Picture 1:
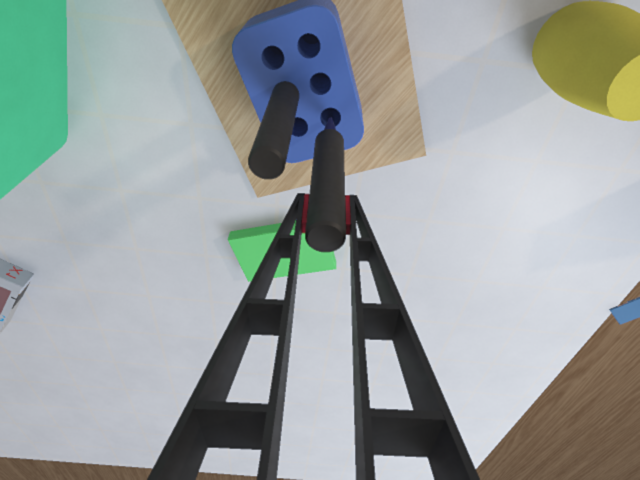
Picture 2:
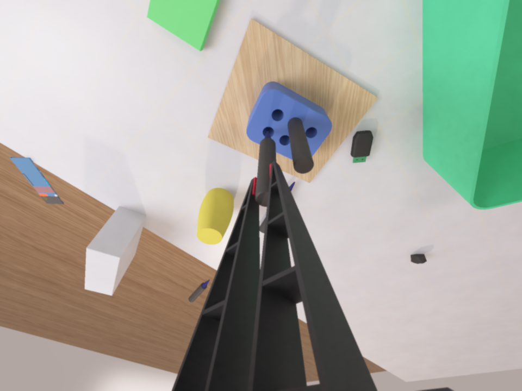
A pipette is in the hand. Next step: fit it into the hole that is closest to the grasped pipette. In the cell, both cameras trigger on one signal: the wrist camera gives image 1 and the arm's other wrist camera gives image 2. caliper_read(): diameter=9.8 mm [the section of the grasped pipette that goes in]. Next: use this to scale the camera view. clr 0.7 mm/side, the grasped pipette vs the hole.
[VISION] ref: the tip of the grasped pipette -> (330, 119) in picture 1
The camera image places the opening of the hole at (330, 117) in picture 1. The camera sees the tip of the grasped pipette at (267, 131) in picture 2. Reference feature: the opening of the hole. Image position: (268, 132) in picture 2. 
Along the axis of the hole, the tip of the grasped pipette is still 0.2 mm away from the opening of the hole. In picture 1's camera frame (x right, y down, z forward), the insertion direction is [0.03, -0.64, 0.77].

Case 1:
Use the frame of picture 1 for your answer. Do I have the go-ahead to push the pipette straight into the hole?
No. Shift the pipette 0.6 mm toward the viewer. Then guide it straight in.
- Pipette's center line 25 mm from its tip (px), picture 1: (329, 139)
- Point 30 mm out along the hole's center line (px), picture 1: (329, 143)
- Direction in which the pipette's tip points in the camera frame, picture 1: [0.04, -0.64, 0.77]
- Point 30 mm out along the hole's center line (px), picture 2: (268, 146)
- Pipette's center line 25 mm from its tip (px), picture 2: (267, 143)
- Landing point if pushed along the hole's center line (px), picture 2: (267, 131)
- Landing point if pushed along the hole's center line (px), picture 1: (330, 118)
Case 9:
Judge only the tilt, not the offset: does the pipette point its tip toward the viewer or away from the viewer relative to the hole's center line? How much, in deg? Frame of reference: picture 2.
0°
